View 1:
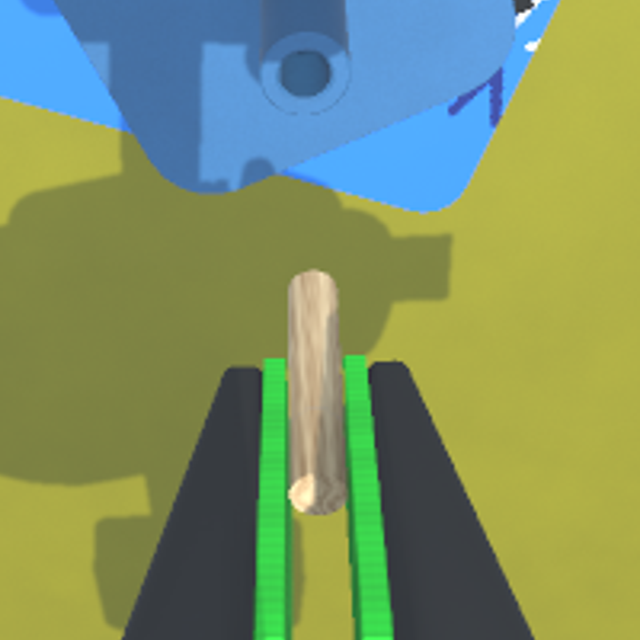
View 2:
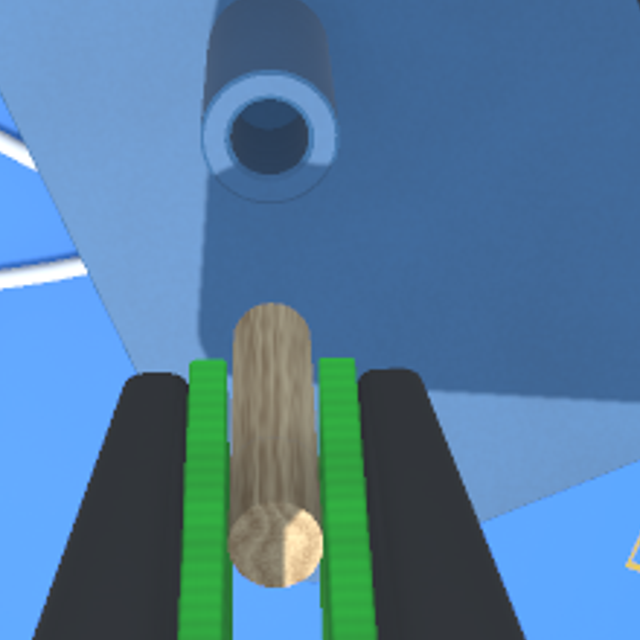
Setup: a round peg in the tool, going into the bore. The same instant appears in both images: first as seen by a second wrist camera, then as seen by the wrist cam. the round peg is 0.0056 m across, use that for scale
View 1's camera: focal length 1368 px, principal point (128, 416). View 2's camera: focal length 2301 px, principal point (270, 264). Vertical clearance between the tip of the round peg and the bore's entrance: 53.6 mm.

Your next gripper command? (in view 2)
It's lined up and straight, so push it straight in.
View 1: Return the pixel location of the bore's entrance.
(305, 76)
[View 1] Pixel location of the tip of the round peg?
(312, 290)
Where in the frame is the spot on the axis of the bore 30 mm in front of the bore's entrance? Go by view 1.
(308, 184)
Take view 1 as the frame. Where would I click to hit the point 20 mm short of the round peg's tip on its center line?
(315, 401)
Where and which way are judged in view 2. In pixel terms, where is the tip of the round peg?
(271, 339)
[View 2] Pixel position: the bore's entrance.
(269, 138)
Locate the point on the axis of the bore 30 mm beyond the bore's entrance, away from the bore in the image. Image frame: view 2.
(271, 237)
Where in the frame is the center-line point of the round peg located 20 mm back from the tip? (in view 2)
(273, 449)
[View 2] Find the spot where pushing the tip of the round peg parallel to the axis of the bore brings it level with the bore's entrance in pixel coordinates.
(268, 139)
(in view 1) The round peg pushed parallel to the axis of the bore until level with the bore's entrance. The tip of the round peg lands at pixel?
(306, 75)
